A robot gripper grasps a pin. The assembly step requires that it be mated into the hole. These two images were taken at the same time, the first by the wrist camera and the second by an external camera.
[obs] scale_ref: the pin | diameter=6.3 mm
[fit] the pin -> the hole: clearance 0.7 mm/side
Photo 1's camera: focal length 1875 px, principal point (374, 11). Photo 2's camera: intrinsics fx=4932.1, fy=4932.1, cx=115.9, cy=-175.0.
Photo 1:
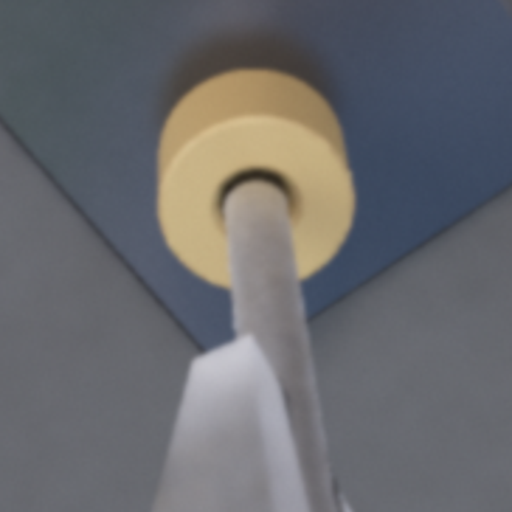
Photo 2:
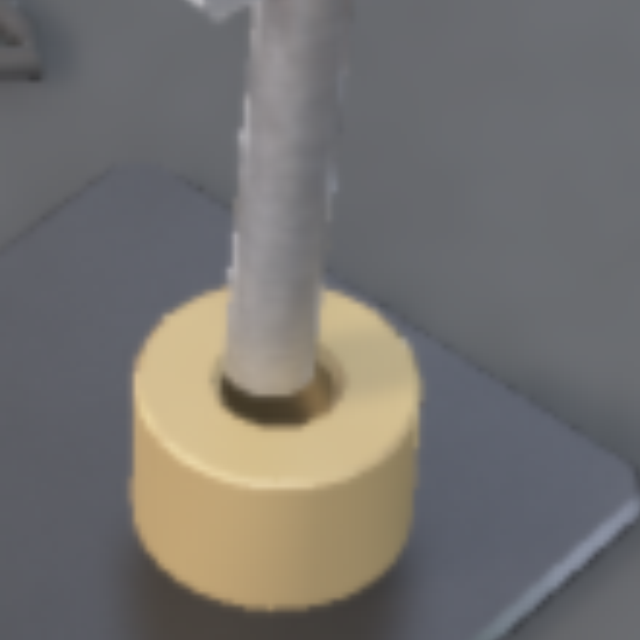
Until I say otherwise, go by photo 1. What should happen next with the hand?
Tilt the pin's tail end 2.5 degrees closer to the camera, pivoting on its tip. Shift the pin 0.8 mm farther from the camera. Then push it straight in.
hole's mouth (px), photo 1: (257, 207)
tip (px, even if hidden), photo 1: (255, 206)
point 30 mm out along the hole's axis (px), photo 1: (272, 367)
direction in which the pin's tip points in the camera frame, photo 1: [-0.12, -0.40, 0.91]
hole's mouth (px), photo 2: (278, 379)
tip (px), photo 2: (268, 370)
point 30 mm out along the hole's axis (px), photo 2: (292, 52)
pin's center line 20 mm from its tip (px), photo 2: (289, 150)
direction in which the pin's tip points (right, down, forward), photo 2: [-0.05, 0.79, 0.61]
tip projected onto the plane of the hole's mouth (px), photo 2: (268, 383)
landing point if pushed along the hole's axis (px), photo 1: (254, 200)
